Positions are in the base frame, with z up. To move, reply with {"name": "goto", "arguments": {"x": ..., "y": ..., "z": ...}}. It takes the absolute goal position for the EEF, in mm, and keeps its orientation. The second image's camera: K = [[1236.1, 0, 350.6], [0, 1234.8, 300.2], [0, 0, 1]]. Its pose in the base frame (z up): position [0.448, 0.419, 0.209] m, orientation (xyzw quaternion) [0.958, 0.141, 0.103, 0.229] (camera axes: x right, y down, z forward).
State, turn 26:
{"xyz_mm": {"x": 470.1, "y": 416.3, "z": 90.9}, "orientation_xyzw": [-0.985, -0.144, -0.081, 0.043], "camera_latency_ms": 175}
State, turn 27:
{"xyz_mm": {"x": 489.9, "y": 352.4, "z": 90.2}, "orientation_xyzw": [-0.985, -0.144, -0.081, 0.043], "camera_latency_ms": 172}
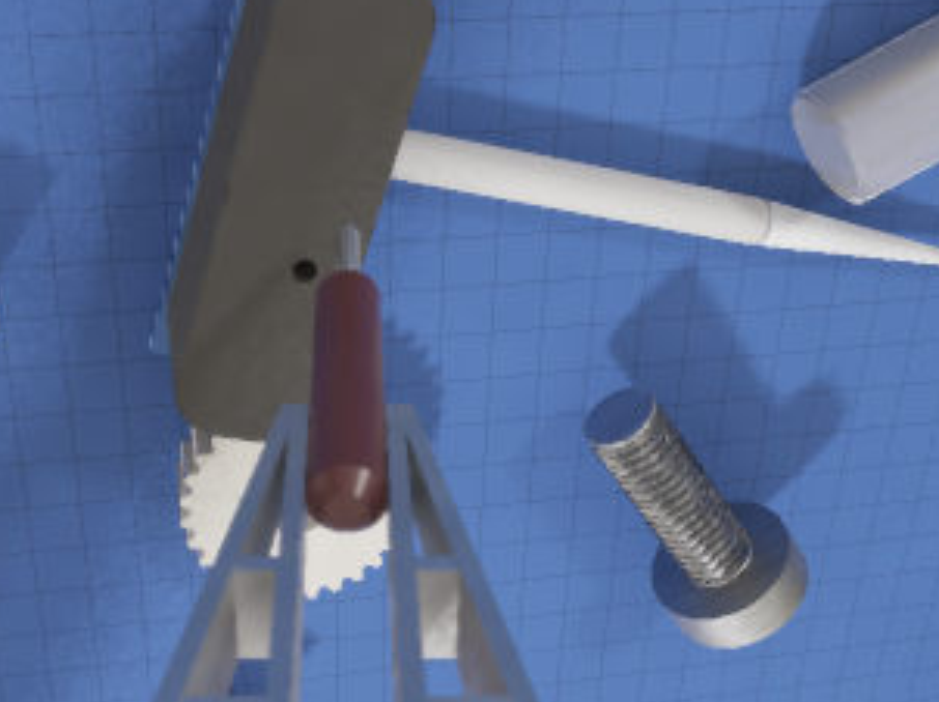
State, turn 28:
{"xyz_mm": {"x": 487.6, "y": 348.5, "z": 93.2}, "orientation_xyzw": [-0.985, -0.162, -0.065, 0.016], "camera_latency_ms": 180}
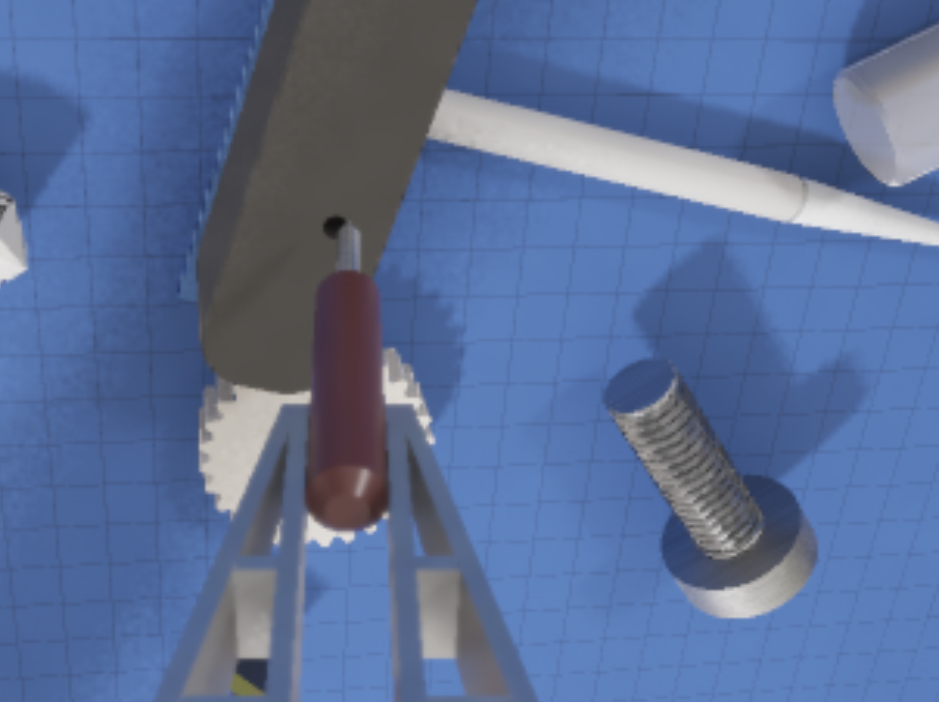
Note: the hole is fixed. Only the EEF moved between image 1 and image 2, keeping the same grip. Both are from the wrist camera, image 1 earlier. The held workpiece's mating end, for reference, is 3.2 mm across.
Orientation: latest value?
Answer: [-0.985, -0.162, -0.065, 0.016]
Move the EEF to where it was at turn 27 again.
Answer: {"name": "goto", "arguments": {"x": 489.9, "y": 352.4, "z": 90.2}}
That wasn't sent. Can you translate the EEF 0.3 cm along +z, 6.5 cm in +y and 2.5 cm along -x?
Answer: {"name": "goto", "arguments": {"x": 462.6, "y": 413.5, "z": 96.2}}
